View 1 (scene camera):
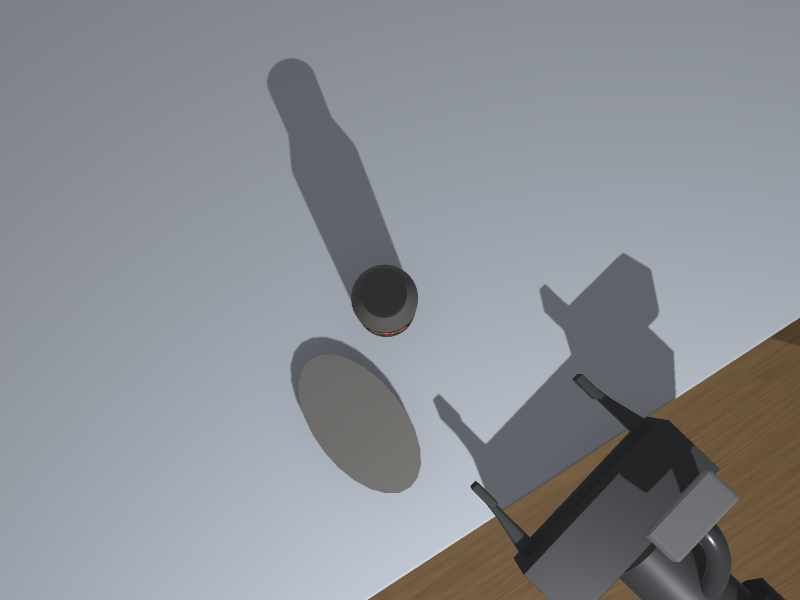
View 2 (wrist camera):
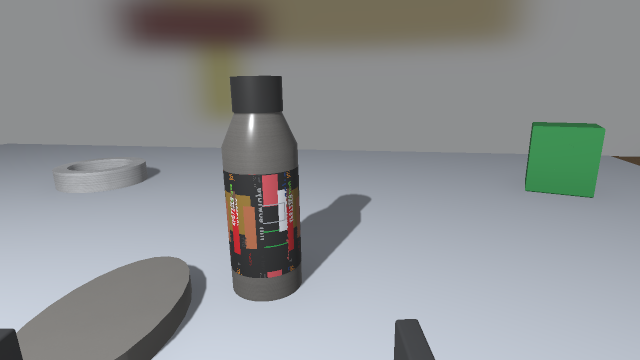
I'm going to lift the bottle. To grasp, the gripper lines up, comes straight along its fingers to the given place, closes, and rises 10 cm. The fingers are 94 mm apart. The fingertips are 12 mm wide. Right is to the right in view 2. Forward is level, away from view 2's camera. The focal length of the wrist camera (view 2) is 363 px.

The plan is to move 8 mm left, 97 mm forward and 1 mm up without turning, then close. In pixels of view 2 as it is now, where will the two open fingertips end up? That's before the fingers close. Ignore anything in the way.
(157, 216) and (341, 212)

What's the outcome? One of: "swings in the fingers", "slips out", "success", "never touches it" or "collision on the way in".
never touches it
